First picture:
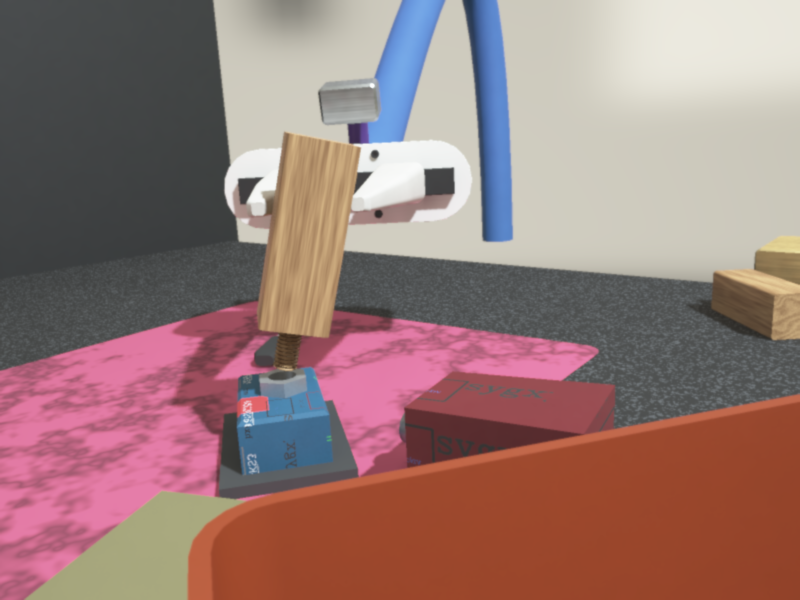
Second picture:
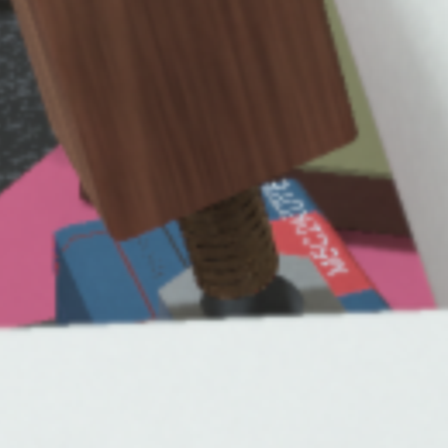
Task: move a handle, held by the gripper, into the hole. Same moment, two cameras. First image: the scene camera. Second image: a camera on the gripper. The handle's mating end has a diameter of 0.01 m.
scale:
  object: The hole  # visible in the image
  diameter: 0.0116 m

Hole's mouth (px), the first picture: (282, 375)
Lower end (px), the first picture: (285, 366)
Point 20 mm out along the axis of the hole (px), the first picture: (277, 329)
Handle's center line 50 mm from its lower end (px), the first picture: (304, 248)
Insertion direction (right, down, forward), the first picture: [0.05, 0.97, 0.22]
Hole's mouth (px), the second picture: (252, 302)
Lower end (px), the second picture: (238, 271)
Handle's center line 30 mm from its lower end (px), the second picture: (170, 36)
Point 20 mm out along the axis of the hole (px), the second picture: (251, 141)
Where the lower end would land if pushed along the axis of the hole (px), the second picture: (238, 301)
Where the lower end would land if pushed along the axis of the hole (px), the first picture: (285, 375)

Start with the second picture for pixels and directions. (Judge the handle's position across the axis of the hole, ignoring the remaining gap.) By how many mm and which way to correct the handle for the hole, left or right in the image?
2 mm right

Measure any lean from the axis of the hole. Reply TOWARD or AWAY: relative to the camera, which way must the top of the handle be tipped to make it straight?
AWAY

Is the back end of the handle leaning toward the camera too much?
Yes

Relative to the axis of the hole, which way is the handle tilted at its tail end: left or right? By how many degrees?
Left, 14 degrees

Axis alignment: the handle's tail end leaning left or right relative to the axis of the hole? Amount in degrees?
Left, 14 degrees

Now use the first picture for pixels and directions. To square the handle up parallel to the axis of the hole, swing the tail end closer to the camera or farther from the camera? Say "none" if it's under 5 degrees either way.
none
